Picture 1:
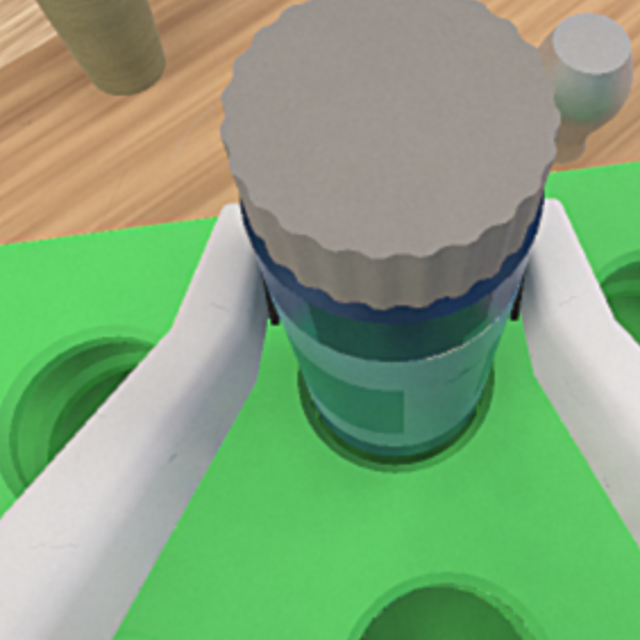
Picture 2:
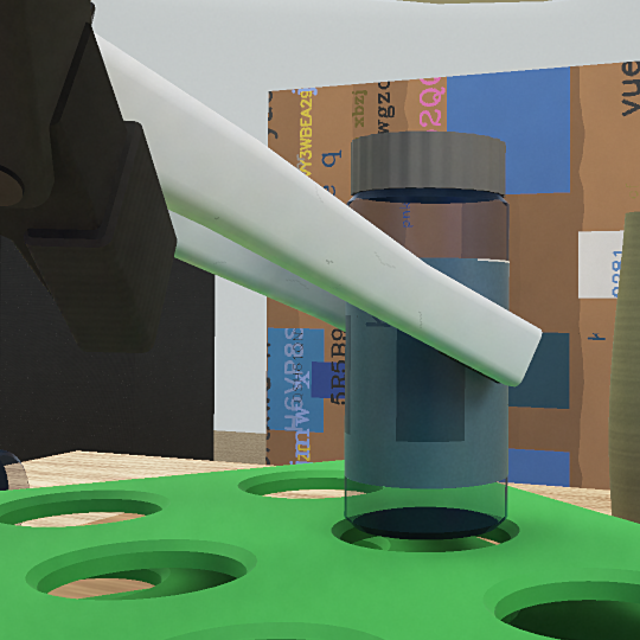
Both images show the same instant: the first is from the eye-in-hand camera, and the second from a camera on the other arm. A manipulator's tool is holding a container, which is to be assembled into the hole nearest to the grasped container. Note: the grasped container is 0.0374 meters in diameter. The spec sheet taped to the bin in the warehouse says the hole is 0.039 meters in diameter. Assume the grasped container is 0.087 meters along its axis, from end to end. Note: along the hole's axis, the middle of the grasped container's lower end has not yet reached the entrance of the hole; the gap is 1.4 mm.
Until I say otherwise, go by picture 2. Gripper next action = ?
It's lined up and straight, so slide it straight in.
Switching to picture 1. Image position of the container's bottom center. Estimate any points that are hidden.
[396, 371]
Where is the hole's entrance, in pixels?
[396, 374]
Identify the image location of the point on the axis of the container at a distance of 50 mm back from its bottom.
[394, 266]
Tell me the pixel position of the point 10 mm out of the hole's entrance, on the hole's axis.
[396, 358]
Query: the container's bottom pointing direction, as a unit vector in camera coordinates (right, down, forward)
[-0.03, 0.38, 0.92]
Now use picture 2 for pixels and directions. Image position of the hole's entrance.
[425, 528]
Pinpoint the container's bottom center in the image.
[425, 522]
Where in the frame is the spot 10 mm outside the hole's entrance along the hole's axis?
[425, 484]
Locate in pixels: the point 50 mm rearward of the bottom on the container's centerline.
[427, 303]
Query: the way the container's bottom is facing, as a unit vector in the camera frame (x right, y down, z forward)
[-0.01, 1.00, -0.02]
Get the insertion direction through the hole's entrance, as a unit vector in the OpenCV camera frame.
[0.00, 1.00, -0.01]
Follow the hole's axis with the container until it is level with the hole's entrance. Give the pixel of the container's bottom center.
[425, 528]
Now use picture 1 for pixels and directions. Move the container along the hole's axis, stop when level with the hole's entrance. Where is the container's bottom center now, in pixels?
[396, 373]
